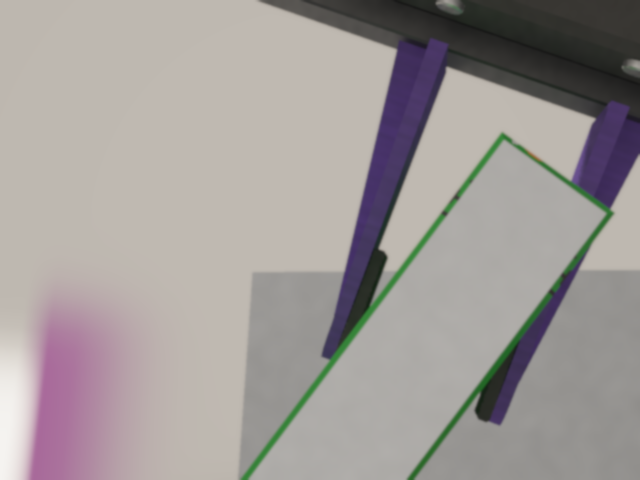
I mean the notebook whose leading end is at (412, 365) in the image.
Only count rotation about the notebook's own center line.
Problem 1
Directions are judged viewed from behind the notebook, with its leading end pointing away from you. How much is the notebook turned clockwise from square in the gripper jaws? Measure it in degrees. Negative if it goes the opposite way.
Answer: -16
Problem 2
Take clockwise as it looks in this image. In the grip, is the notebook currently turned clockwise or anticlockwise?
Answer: Clockwise
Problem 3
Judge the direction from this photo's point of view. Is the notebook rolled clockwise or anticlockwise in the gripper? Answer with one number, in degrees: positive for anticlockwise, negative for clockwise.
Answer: -16
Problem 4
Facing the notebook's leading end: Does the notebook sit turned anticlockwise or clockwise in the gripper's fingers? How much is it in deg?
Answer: Clockwise, 16 deg
